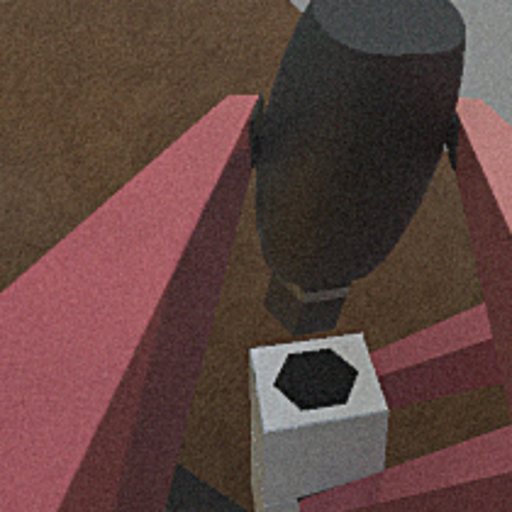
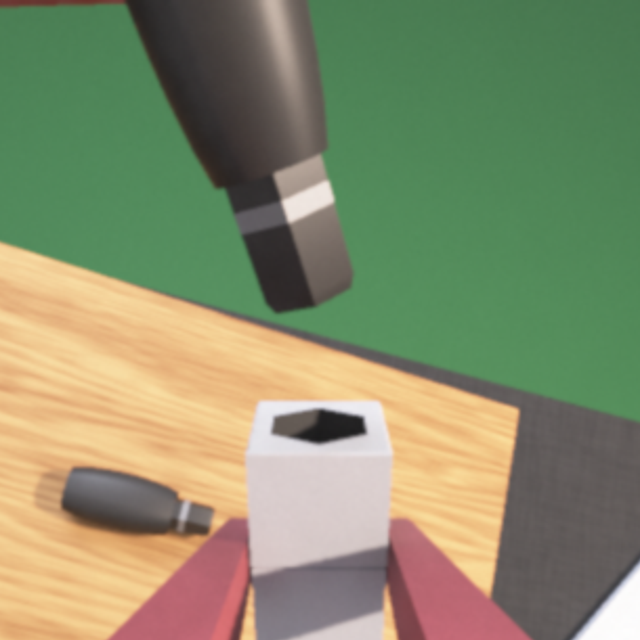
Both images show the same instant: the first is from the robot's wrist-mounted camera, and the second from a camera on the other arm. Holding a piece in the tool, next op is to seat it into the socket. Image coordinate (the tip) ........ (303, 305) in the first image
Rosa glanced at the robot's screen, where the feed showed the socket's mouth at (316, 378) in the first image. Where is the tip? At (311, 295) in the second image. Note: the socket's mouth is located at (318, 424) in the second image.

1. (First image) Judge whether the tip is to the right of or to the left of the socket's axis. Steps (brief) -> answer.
Tip at (303, 305), socket at (316, 378)
Gap along the axis ≈ 25.9 mm
Pushed straight in, it lands at (301, 385)
Its miss has a component of 14.9 px to the left
Scale that way ≈ 3.87 px/mm
Offset = 14.9 / 3.87 = 3.9 mm
So: left
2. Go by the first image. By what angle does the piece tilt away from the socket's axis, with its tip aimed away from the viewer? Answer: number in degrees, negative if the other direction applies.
16
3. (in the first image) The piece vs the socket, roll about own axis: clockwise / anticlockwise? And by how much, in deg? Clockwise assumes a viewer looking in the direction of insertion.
anticlockwise, 5°
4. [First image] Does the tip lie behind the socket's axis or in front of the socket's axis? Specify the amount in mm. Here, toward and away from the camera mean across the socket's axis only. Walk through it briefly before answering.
The first image: tip at (303, 305), socket at (316, 378)
The second image: tip at (311, 295), socket at (318, 424)
Let g be the gap along the axis, d the offset away from the first image's camera, and s the offset to the right in the first image
s ≈ -3.9 mm
In the first image it looks 16.5 mm out along the axis: 0.7 g + 0.71 d + 0.01 s = 16.5
In the second image it looks 25.8 mm out along the axis: 0.94 g - 0.07 d - 0.34 s = 25.8
Solving: g = 25.9 mm, d = -2.2 mm
So: in front, 2.2 mm
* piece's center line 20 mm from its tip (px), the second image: (278, 192)
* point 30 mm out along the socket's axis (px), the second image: (318, 277)
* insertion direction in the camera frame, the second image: [0.00, 0.89, 0.45]
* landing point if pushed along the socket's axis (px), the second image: (311, 418)
